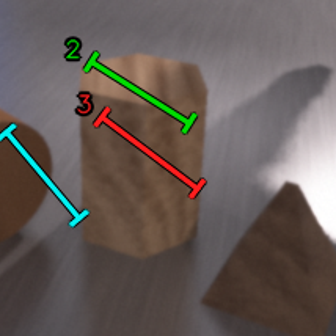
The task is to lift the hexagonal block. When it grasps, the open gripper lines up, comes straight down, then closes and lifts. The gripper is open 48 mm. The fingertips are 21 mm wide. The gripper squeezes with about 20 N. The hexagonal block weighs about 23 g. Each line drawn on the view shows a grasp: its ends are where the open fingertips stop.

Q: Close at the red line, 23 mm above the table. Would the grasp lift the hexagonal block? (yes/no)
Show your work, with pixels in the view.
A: Open fingertips: (101, 117) and (197, 188)
Way in: clear.
The fingers overlap it by 21 mm from their tips.
Width at the pads: 31 mm
Once gripped, the pads press on it head-on.
Weight: about 23 g
Center of mass: (140, 152), 1 mm horizontally from the middle of where it's gripped
The pads can hold that.
Answer: yes
